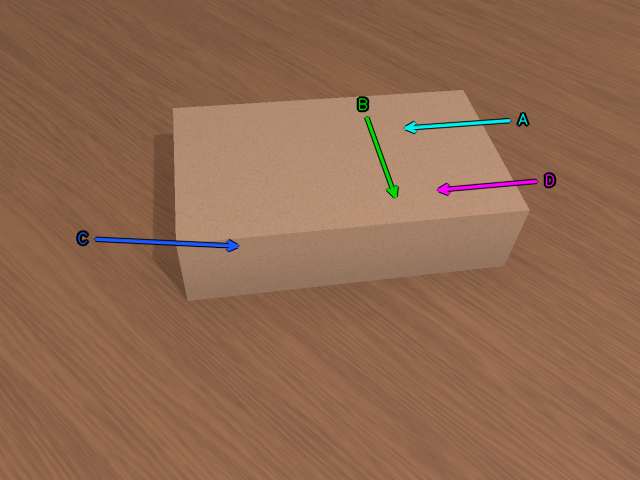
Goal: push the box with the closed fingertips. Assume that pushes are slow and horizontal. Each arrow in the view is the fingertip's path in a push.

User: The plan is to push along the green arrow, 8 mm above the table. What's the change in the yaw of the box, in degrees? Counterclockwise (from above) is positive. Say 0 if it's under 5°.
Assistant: -22
